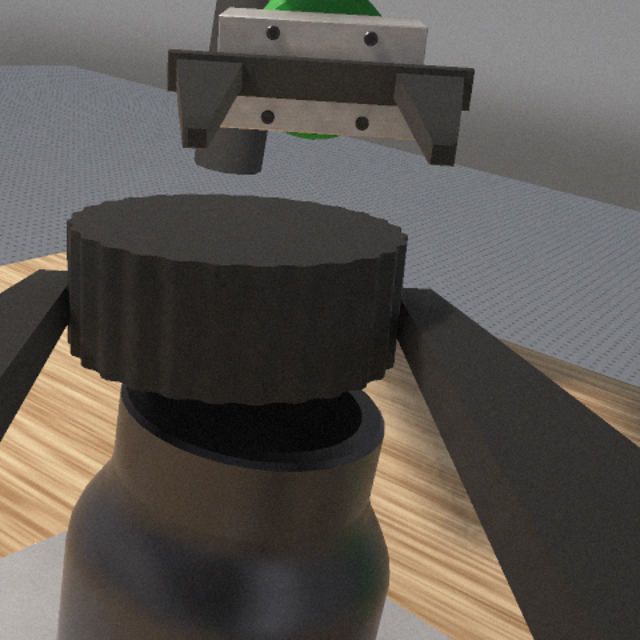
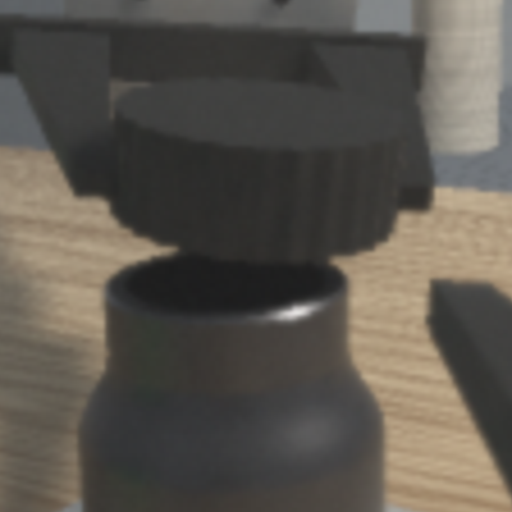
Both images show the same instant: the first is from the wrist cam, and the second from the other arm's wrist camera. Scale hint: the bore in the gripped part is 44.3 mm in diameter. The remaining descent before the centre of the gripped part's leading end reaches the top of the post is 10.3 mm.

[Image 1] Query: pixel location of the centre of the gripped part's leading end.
(231, 341)
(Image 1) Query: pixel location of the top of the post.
(254, 396)
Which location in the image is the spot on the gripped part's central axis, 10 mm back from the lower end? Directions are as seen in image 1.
(235, 278)
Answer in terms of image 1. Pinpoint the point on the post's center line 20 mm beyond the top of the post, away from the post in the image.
(274, 280)
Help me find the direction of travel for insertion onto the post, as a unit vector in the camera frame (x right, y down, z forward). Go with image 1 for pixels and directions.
[-0.14, 0.92, 0.36]
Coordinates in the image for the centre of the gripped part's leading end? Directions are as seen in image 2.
(251, 214)
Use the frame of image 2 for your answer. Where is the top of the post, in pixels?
(225, 279)
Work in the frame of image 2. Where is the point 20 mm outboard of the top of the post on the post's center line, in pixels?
(222, 165)
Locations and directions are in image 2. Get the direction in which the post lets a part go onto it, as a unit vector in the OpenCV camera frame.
[0.04, 0.94, 0.33]
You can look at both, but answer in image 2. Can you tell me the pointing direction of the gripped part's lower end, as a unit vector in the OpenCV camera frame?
[-0.06, 0.92, 0.38]
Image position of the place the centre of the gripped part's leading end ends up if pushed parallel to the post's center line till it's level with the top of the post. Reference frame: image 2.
(252, 272)
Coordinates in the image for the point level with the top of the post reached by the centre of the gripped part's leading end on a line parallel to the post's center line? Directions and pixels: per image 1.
(222, 401)
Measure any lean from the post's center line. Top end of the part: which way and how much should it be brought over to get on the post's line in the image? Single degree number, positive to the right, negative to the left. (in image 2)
-6°
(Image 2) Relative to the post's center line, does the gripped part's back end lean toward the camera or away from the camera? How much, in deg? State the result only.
3° toward
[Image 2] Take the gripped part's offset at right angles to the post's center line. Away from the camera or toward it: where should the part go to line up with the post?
Toward it
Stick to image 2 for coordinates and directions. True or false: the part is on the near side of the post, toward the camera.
False
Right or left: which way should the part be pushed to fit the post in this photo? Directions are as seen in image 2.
It should be pushed to the left.
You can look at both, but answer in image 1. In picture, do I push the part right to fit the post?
Yes
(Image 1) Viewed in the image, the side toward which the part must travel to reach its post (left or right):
Right
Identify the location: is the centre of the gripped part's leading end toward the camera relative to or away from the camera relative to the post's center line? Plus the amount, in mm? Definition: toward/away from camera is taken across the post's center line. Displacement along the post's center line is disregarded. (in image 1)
4 mm toward
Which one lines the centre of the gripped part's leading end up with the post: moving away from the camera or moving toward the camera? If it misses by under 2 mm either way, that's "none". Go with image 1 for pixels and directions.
away
